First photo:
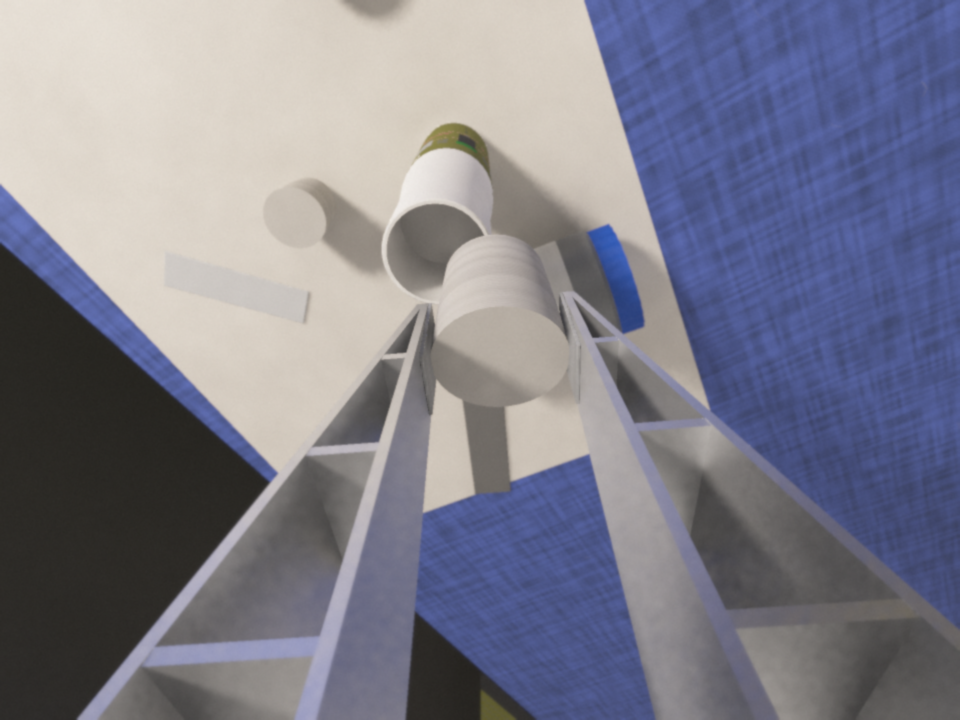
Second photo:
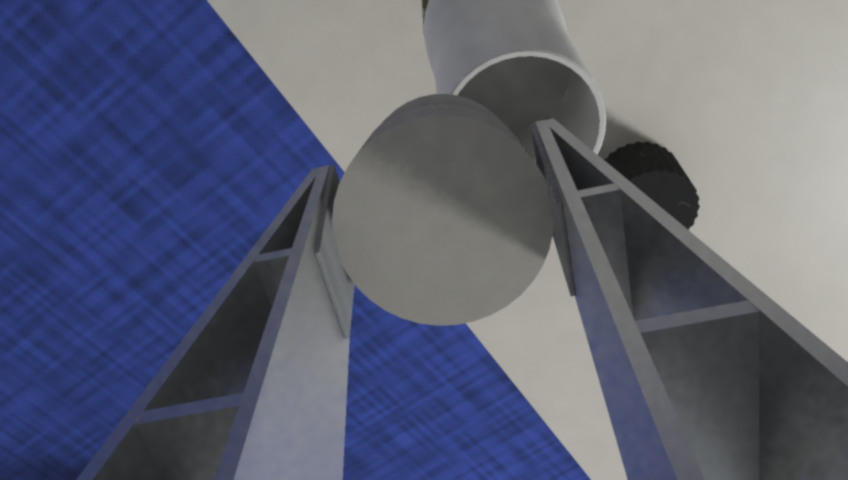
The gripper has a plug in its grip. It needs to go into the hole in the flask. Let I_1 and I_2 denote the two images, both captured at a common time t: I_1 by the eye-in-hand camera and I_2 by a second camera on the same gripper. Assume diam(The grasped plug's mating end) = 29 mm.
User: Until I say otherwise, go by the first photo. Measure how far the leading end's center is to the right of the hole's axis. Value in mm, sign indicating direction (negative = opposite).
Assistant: 16

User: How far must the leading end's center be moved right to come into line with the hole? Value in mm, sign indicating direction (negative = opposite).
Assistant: -16
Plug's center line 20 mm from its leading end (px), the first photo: [498, 327]
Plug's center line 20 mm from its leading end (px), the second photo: [442, 201]
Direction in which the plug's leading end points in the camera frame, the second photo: [0.02, -0.34, 0.94]
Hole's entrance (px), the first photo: [437, 255]
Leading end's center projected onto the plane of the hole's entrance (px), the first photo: [493, 259]
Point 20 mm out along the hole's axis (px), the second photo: [537, 178]
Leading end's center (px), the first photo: [494, 278]
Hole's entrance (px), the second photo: [523, 130]

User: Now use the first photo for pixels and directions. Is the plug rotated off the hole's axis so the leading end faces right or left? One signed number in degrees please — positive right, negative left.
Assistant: -1
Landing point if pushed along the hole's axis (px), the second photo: [439, 135]
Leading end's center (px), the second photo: [441, 168]
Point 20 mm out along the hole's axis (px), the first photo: [432, 282]

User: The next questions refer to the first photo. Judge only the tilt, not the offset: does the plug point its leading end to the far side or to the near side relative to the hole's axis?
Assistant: Near side

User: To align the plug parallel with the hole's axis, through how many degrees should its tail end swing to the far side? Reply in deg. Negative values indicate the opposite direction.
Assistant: -12
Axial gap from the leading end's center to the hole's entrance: 14 mm

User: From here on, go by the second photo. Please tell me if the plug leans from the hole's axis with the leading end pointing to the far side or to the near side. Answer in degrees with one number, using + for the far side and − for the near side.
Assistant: 12
